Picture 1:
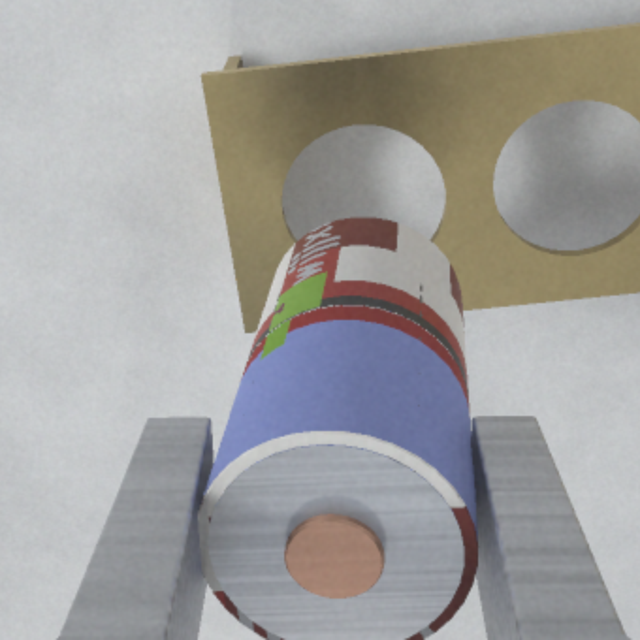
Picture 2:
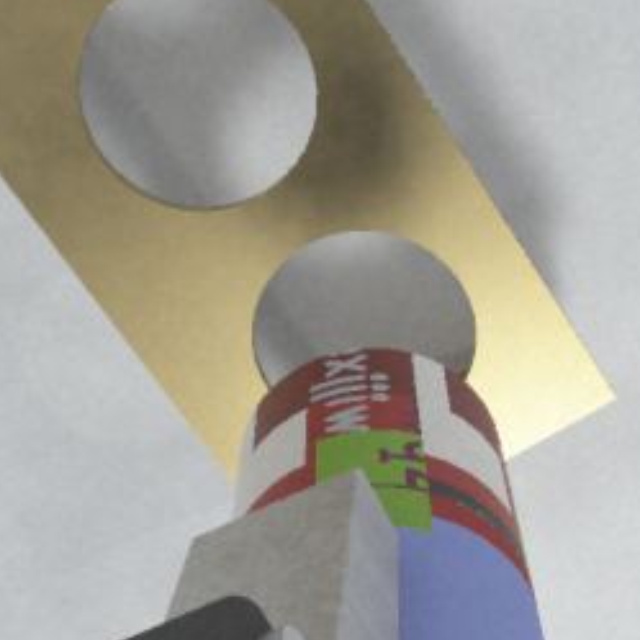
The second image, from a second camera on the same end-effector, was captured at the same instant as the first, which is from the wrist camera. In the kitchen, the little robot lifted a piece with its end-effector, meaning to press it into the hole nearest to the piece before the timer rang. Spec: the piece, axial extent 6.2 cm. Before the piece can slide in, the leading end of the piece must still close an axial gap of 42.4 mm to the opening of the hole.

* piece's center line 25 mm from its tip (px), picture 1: (356, 383)
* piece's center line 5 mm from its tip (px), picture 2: (372, 485)
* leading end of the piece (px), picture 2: (371, 463)
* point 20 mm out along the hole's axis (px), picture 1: (366, 242)
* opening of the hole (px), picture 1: (363, 203)
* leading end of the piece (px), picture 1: (366, 304)
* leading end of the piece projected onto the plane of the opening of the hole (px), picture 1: (361, 210)
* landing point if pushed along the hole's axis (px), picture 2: (374, 338)
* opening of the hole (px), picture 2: (364, 338)
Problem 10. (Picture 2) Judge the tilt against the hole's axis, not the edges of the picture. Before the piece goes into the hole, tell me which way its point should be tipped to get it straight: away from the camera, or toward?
Away
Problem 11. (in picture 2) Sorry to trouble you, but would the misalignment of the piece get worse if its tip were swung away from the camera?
No
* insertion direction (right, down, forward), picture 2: [0.00, -0.36, 0.93]
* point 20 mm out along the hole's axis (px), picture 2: (361, 391)
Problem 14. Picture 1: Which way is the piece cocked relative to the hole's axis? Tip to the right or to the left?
right
